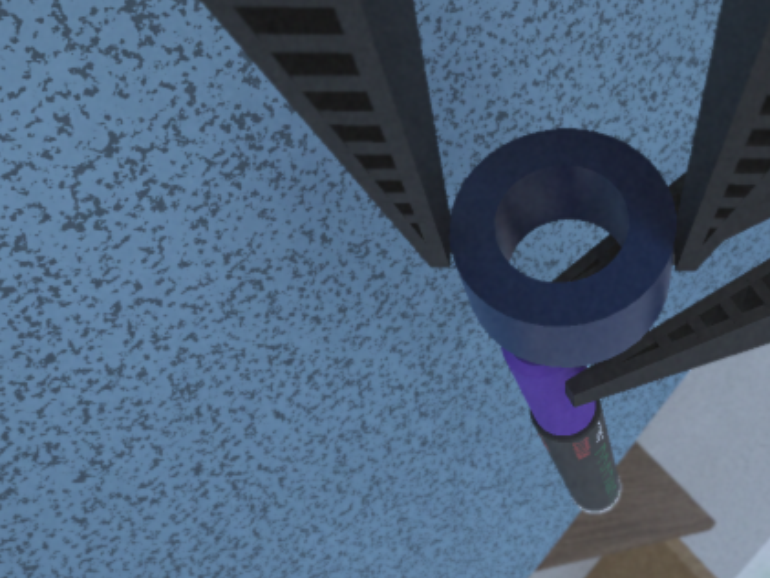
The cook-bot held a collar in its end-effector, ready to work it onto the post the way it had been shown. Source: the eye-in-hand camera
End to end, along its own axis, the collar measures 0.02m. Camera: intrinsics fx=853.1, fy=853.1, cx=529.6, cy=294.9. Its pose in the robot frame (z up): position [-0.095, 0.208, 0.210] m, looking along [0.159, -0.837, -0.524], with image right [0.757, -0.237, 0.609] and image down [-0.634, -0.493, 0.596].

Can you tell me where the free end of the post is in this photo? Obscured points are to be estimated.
(538, 337)

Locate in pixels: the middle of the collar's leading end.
(567, 272)

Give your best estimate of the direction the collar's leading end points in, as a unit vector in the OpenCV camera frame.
[0.09, 0.42, 0.90]

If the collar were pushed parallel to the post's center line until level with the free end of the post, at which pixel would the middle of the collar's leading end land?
(570, 282)

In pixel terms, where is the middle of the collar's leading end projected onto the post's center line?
(534, 328)

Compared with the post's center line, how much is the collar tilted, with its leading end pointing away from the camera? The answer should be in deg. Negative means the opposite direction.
-1

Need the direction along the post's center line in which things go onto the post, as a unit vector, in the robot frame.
[0.00, -0.99, -0.15]

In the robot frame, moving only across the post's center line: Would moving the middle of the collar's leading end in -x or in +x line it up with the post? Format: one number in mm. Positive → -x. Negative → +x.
12.8

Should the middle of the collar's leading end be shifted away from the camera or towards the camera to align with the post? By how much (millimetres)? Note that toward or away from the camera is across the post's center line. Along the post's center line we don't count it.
towards, 9.7 mm

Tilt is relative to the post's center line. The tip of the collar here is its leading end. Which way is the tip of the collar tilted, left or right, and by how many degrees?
Left, 3 degrees

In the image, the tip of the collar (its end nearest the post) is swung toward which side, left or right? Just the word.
left

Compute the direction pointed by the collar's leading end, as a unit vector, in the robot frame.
[-0.05, -0.99, -0.16]

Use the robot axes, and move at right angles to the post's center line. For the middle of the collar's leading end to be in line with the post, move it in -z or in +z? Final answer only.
+z

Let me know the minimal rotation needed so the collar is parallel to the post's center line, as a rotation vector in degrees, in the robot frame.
[-1, 0, 3]

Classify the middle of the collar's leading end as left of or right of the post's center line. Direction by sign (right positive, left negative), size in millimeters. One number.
9.6
